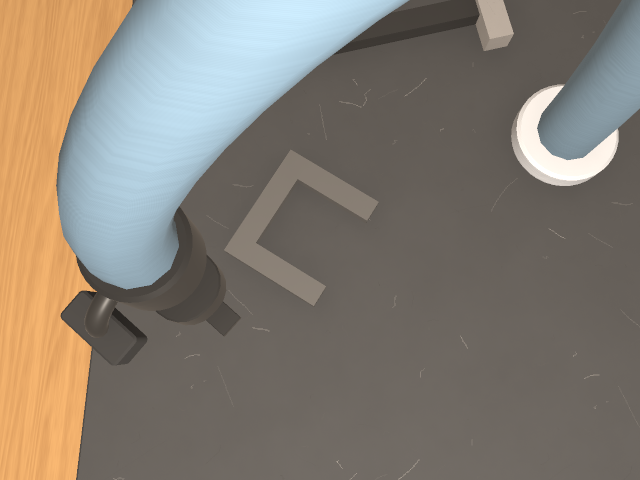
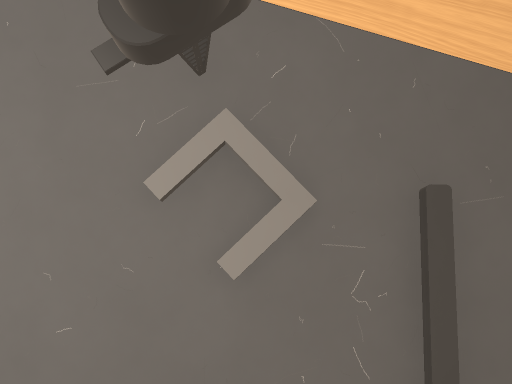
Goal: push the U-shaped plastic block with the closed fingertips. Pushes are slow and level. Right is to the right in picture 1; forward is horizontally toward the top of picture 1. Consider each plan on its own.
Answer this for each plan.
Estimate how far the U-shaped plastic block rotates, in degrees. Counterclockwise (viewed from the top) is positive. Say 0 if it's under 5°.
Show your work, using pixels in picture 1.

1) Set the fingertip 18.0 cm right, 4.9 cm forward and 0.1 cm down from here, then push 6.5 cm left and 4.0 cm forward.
Center of mass: [292, 221]
Path: [400, 230] to [325, 185]
Looking along the push, its line passes 4.3 cm right of the center of mass.
Pushing on the right turns it counterclockwise.
Answer: 25

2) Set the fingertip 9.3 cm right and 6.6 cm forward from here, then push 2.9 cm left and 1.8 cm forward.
Center of mass: [292, 221]
Path: [301, 210] to [268, 190]
Looking along the push, its line passes 1.2 cm right of the center of mass.
Pushing on the right turns it counterclockwise.
Answer: 8

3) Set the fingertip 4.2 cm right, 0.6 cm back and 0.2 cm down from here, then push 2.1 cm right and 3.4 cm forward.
Center of mass: [292, 221]
Path: [241, 292] to [267, 254]
Looking along the push, its line passes 0.4 cm left of the center of mass.
That leaves almost no lever to turn it.
Answer: 0

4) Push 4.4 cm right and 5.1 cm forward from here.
Center of mass: [292, 221]
Path: [192, 285] to [245, 227]
Looking along the push, its line passes 2.7 cm left of the center of mass.
Pushing on the left turns it clockwise.
Answer: -10

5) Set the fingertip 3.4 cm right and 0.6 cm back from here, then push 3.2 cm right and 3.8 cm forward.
Center of mass: [292, 221]
Path: [231, 292] to [269, 248]
The line of the push goes through the center of mass.
That leaves almost no lever to turn it.
Answer: 0

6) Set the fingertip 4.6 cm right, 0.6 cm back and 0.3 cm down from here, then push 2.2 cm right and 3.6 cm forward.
Center of mass: [292, 221]
Path: [245, 293] to [272, 252]
Looking along the push, its line passes 0.1 cm left of the center of mass.
That leaves almost no lever to turn it.
Answer: 0

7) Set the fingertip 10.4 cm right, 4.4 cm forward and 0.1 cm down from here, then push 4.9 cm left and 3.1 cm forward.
Center of mass: [292, 221]
Path: [313, 235] to [257, 201]
Looking along the push, its line passes 0.1 cm left of the center of mass.
That leaves almost no lever to turn it.
Answer: 0
